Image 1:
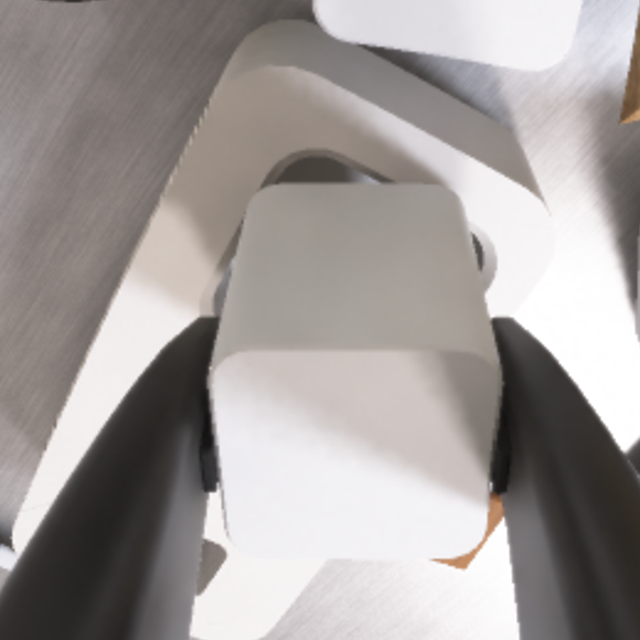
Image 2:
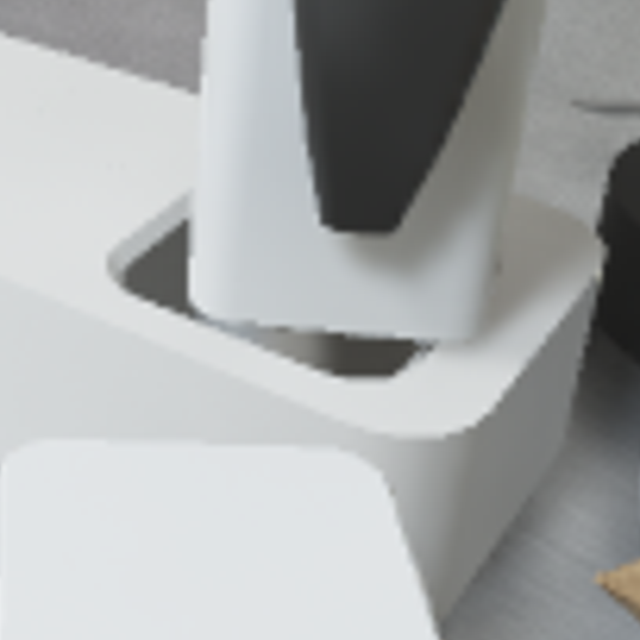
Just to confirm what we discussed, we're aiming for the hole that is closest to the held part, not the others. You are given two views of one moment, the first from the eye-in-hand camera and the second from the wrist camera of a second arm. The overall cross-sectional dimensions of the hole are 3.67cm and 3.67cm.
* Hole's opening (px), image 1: (345,289)
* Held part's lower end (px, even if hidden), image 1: (356,279)
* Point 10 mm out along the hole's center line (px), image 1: (345,321)
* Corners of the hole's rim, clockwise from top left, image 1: (298,145), (501,251), (386,412), (197,325)
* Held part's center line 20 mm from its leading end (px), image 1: (355,347)
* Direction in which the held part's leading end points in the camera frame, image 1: [0.01, -0.57, 0.82]
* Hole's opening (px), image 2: (303,259)
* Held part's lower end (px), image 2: (327,258)
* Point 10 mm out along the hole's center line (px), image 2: (312,191)
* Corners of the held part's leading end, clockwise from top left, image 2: (196,183), (448,203), (485,346), (192,320)
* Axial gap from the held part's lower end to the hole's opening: 1.6 mm
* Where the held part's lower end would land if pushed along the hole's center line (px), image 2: (326,268)
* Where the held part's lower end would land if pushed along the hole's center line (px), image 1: (356,274)

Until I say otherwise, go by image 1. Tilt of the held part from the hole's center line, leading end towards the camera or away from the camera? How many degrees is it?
0°

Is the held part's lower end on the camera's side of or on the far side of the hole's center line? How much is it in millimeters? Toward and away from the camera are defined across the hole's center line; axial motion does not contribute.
2.7 mm to the camera's side

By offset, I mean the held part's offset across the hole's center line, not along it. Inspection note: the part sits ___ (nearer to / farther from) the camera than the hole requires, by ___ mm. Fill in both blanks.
Nearer to, 2.7 mm

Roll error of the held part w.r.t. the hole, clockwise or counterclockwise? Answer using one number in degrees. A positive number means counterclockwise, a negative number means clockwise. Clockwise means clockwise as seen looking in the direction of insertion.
29

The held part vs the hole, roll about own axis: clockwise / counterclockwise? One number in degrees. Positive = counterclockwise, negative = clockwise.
29

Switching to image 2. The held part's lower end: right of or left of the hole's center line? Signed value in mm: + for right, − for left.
2.9

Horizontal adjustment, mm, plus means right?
-2.9 mm
